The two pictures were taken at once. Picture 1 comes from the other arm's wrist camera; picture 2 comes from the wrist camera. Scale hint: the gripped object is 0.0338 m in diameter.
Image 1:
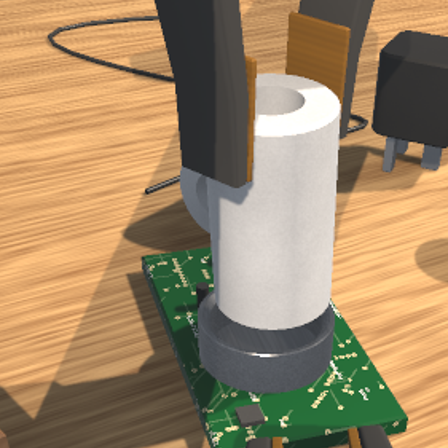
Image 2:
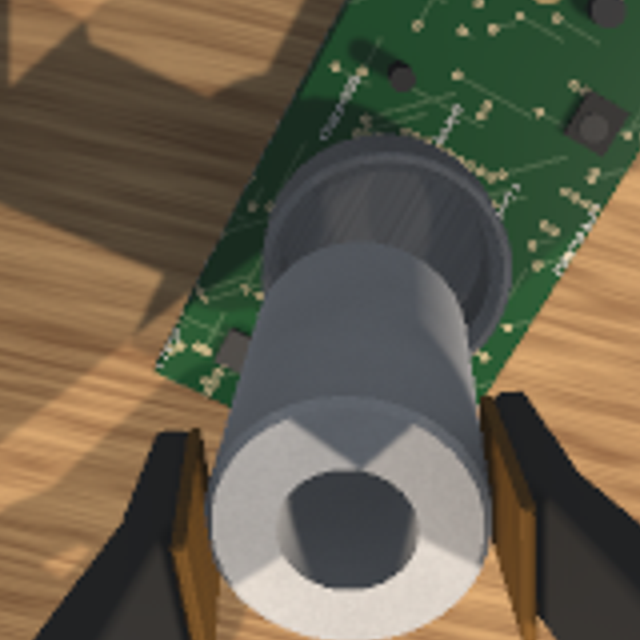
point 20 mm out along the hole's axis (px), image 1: (268, 256)

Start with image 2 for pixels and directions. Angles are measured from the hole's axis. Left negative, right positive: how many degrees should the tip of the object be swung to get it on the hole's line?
-3°

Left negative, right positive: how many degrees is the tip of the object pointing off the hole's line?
3°
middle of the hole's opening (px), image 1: (266, 313)
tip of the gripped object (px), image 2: (360, 342)
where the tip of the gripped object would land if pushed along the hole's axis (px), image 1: (271, 329)
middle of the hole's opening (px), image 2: (387, 276)
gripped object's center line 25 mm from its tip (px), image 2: (355, 411)
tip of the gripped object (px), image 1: (272, 293)
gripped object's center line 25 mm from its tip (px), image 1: (272, 217)

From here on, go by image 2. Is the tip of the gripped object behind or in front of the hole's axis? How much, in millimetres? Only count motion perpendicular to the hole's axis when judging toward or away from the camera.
6.3 mm behind

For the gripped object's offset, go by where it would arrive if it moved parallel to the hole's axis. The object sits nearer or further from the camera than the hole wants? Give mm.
Further, 6.3 mm.
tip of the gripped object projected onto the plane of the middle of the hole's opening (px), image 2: (358, 314)
